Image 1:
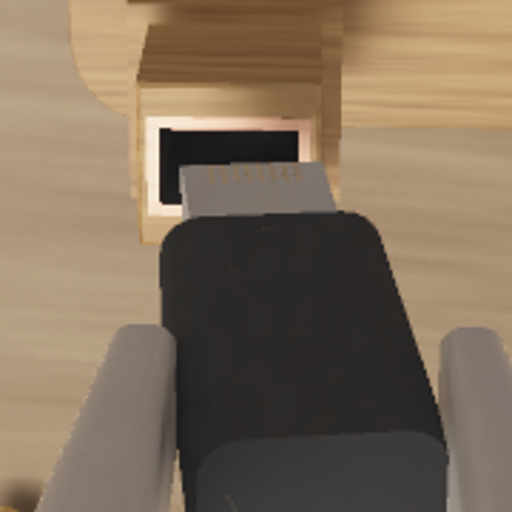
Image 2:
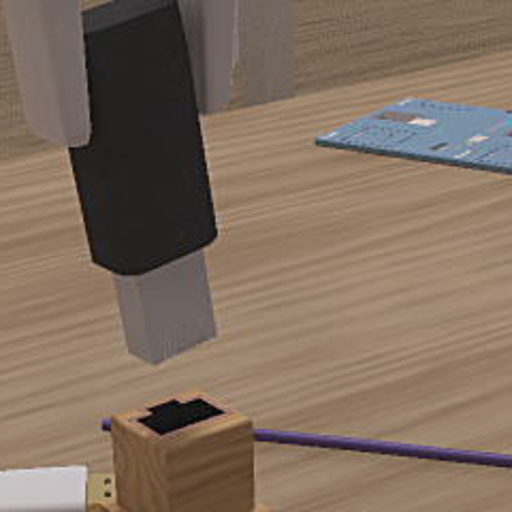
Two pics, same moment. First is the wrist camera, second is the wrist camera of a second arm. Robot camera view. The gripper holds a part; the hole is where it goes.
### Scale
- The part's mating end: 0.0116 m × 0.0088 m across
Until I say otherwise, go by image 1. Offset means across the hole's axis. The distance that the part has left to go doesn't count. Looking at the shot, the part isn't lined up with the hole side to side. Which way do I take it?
Left
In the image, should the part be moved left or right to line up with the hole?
Left
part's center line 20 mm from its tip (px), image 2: x=149, y=217
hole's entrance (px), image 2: x=180, y=416
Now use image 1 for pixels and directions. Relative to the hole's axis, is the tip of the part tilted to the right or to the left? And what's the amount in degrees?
7° left
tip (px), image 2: x=173, y=345
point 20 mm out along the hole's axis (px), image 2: x=174, y=293
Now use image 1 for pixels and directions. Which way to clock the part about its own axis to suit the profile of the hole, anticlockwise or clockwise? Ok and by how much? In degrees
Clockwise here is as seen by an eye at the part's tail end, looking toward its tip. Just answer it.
0°
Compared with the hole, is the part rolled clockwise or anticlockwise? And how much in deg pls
0°
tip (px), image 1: x=251, y=198
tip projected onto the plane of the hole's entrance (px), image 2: x=177, y=426
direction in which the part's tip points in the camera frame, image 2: [0.19, 0.82, 0.54]
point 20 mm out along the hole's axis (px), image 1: x=219, y=261
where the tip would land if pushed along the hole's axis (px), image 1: x=255, y=140
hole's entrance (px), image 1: x=228, y=167
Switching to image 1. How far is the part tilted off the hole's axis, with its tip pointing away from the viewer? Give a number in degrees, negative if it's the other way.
-1
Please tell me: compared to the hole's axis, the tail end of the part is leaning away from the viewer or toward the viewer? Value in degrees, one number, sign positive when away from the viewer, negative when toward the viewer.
1
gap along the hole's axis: 13.3 mm
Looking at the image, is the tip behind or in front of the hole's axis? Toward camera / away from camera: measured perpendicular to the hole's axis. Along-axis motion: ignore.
in front
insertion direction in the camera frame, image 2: [0.07, 0.85, 0.52]
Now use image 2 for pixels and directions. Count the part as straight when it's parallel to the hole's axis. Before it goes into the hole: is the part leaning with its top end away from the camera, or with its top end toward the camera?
toward
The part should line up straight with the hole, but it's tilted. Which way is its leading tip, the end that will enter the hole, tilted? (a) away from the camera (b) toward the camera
a
